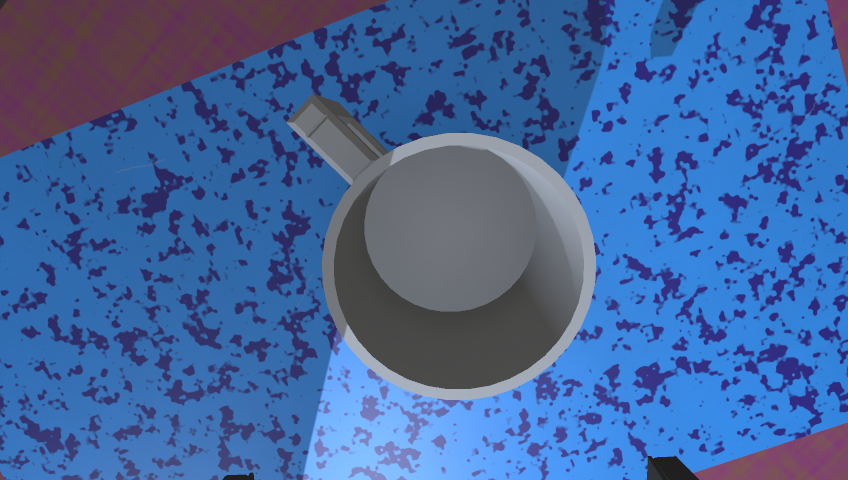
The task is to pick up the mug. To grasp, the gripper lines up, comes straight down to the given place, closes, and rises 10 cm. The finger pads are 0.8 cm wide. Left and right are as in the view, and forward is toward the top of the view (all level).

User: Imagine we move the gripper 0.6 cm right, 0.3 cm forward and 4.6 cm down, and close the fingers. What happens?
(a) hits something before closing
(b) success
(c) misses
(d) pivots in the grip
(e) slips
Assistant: e

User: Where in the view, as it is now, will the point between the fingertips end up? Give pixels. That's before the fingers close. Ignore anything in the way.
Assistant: (465, 388)

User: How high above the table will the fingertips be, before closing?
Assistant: 7.7 cm

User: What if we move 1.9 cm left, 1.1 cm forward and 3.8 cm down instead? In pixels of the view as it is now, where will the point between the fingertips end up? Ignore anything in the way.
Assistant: (385, 374)

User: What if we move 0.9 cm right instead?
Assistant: (486, 479)
